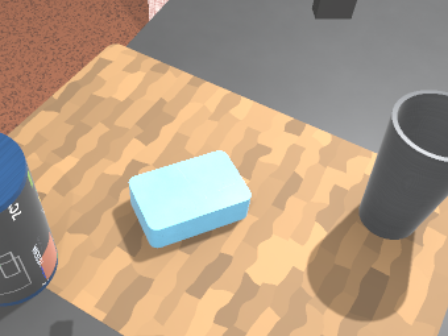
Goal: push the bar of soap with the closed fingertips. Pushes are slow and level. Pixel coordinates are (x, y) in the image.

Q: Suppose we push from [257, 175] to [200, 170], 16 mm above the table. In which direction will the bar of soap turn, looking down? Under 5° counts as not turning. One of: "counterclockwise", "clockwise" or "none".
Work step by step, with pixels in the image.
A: In the image, it goes mostly left.
The center of mass is at [189, 197].
The push's line passes above the center of mass.
Pushing left, above the center of mass, turns it counterclockwise.
Answer: counterclockwise
